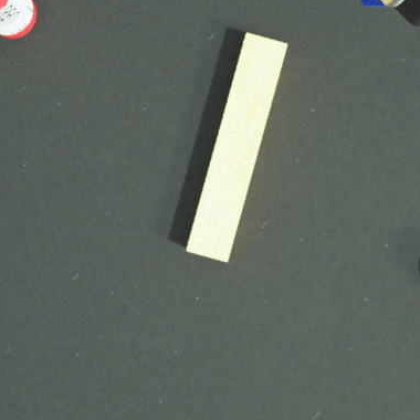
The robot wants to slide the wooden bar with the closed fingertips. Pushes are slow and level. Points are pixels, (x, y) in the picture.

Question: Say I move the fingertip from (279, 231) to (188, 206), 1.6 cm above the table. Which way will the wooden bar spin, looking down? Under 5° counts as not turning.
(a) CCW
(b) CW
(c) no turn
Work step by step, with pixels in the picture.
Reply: In the picture, it goes mostly left.
The center of mass is at (236, 148).
The push's line passes below the center of mass.
Pushing left, below the center of mass, turns it clockwise.
Answer: b
